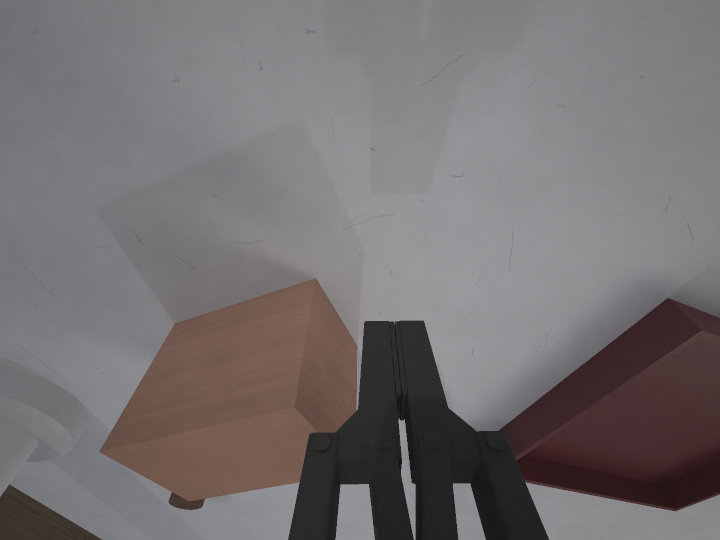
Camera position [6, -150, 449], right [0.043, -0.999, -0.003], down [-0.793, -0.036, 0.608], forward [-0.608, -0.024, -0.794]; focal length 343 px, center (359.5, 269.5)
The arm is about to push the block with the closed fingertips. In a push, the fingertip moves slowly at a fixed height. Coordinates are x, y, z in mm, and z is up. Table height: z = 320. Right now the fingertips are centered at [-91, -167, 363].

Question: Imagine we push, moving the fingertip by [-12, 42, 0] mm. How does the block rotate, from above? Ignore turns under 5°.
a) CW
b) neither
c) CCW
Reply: c
